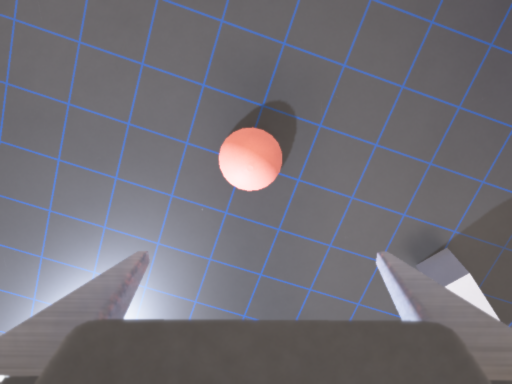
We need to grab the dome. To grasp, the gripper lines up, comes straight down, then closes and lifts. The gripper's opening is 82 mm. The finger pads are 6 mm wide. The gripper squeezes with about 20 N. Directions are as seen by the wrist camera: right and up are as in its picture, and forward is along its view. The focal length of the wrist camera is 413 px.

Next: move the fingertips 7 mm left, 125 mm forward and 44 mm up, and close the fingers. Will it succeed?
Yes

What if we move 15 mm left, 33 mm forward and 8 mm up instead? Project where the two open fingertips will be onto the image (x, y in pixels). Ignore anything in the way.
(134, 226) and (320, 227)

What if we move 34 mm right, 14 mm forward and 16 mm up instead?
(243, 210) and (452, 211)

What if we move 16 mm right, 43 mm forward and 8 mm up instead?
(206, 224) and (383, 225)

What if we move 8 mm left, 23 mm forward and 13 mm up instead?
(144, 217) and (341, 217)
